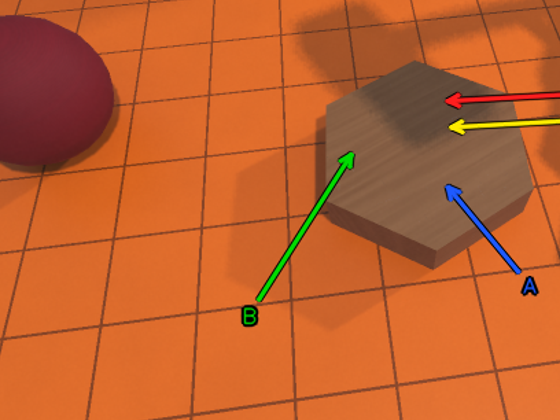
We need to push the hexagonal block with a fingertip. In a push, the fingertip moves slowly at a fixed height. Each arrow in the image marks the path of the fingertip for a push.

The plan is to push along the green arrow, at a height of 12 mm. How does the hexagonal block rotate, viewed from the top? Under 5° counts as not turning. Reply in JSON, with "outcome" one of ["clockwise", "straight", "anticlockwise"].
{"outcome": "clockwise"}
